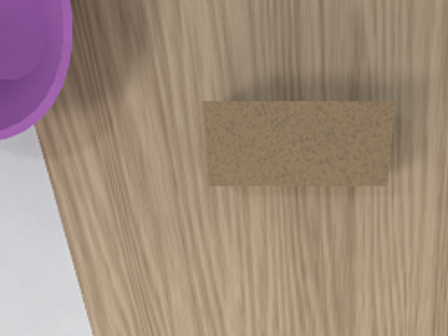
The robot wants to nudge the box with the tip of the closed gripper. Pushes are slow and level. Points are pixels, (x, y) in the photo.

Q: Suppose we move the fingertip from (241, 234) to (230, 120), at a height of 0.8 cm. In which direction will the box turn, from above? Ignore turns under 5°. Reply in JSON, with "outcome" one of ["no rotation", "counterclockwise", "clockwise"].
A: {"outcome": "clockwise"}
